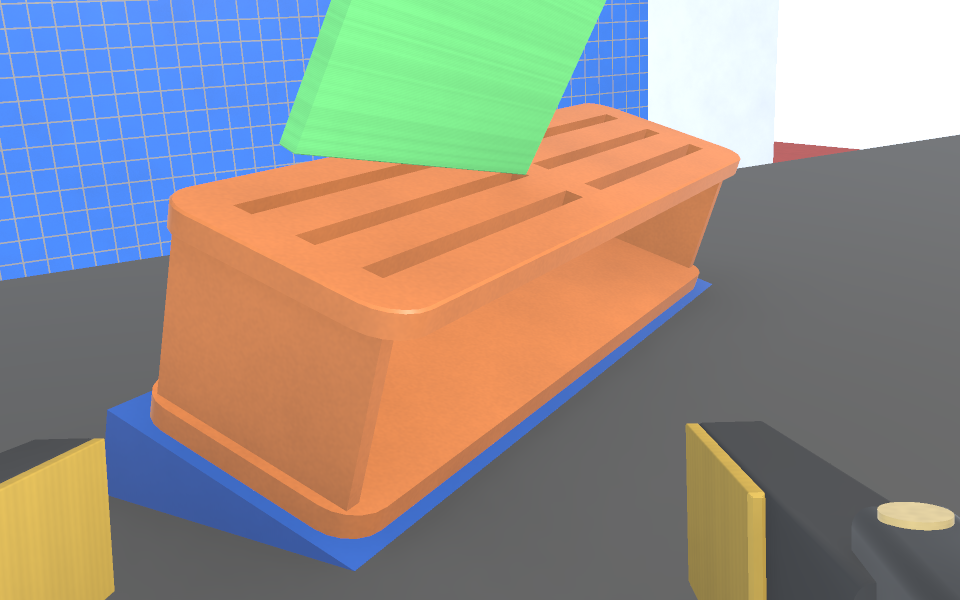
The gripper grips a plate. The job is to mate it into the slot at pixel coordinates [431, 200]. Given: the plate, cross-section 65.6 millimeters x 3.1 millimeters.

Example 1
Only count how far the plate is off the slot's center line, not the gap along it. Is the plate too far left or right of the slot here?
left
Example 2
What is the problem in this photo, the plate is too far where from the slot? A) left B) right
A
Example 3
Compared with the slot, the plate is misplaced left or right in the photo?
Left
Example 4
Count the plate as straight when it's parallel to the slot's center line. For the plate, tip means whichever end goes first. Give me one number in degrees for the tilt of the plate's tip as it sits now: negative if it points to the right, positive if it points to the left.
+11°
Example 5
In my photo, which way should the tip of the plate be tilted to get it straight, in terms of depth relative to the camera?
Away from the camera
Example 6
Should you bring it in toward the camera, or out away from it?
Out away from it
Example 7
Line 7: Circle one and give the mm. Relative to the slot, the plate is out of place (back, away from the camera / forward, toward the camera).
Forward, toward the camera, 5 mm
